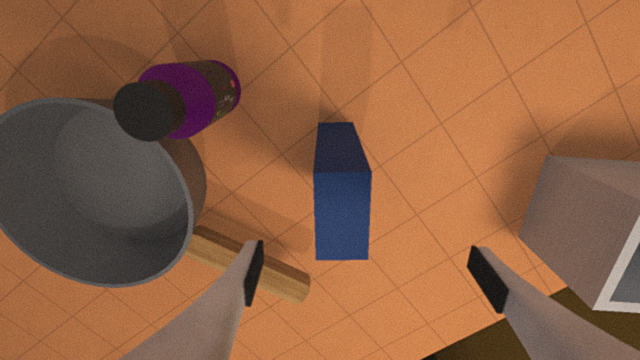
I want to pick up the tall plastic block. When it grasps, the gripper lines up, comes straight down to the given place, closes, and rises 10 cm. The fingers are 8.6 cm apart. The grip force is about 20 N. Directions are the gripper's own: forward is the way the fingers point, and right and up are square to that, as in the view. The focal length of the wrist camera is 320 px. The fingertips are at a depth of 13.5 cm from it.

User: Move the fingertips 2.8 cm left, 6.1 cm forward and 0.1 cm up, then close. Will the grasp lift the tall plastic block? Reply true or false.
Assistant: true

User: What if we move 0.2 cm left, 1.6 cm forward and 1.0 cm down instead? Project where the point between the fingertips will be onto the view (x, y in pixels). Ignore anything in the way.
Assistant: [356, 252]

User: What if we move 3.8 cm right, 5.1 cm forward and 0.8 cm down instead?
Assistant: [419, 214]

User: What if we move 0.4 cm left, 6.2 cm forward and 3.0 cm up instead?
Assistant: [350, 143]

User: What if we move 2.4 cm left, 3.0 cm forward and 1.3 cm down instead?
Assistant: [312, 238]

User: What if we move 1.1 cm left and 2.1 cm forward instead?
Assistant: [337, 226]

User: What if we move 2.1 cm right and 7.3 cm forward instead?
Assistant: [385, 186]
